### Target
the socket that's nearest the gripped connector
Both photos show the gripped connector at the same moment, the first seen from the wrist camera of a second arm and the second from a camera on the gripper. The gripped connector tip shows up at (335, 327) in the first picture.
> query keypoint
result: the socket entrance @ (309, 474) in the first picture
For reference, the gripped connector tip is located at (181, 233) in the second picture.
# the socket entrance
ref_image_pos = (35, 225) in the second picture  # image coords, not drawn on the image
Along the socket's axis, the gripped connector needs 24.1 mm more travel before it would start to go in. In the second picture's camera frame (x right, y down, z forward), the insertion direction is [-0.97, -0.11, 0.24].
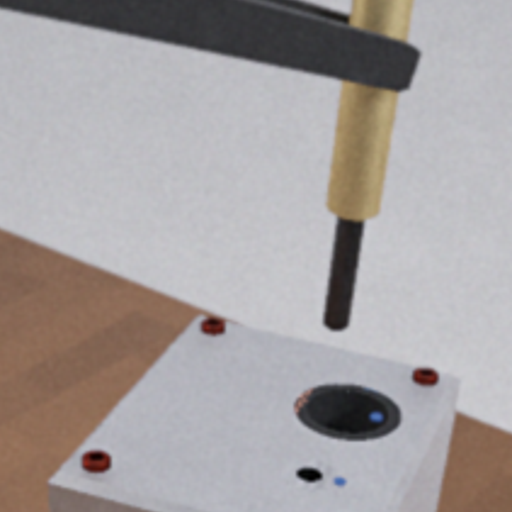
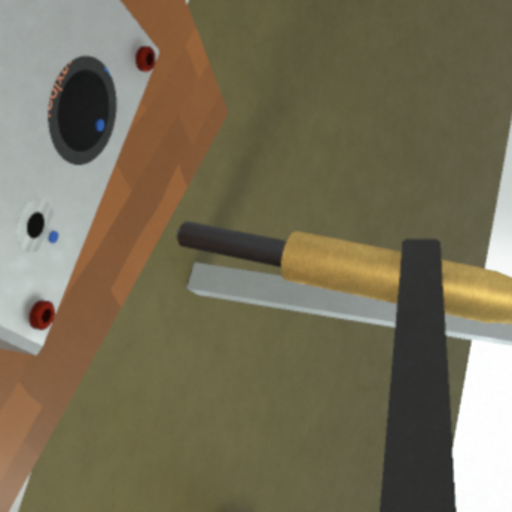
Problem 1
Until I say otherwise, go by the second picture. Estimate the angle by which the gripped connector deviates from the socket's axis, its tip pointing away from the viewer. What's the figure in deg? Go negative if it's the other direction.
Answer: -1
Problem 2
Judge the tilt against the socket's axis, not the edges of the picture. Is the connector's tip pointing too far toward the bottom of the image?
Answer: No
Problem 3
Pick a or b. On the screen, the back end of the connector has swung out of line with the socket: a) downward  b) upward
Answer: a
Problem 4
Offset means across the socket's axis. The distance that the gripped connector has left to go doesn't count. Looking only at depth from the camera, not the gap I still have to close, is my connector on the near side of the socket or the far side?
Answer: It's on the far side.
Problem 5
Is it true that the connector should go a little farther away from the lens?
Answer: No
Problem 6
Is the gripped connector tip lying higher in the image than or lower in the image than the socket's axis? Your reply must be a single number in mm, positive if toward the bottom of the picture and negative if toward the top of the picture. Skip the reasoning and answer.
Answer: -2.1
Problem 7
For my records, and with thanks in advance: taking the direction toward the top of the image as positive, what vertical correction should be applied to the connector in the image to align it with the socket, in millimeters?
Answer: -2.1 mm
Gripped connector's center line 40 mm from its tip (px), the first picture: (378, 34)
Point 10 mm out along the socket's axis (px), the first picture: (315, 418)
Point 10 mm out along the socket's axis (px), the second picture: (91, 233)
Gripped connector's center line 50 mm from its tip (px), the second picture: (504, 299)
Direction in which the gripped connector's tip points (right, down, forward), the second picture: [-0.96, -0.17, 0.22]
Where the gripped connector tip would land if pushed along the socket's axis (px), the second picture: (44, 212)
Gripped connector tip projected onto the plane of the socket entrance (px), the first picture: (319, 468)
